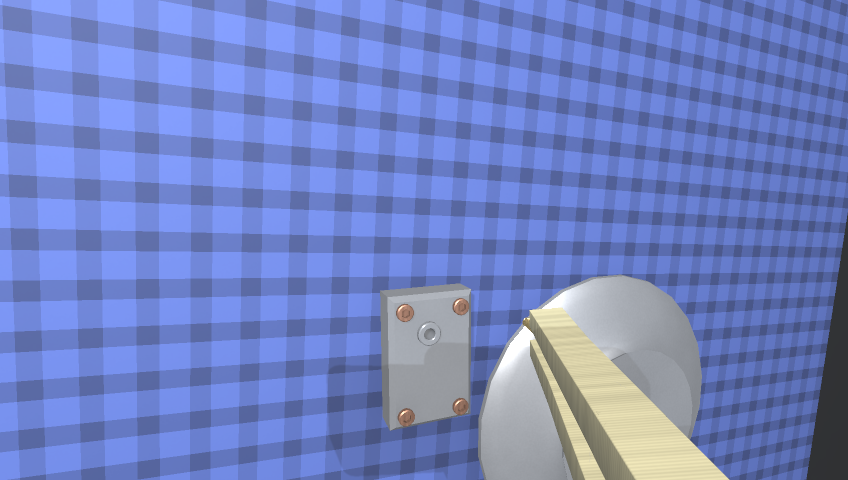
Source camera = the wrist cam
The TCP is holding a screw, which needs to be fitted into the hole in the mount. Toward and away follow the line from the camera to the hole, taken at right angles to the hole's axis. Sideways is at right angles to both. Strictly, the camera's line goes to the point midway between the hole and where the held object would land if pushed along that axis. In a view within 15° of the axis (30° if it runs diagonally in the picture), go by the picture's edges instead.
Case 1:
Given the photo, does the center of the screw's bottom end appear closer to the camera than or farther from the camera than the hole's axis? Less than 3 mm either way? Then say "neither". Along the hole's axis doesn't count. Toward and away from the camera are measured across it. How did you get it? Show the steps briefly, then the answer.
Tip at (526, 321), hole at (430, 334)
Gap along the axis ≈ 24.8 mm
Pushed straight in, it lands at (488, 302)
Its miss has a component of 31.4 px farther from the camera
Scale that way ≈ 2.41 px/mm
Offset = 31.4 / 2.41 = 13.0 mm
=> farther
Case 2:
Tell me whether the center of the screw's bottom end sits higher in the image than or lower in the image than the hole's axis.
higher
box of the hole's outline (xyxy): [424, 328, 435, 340]
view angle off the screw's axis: 42°
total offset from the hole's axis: 25.1 mm
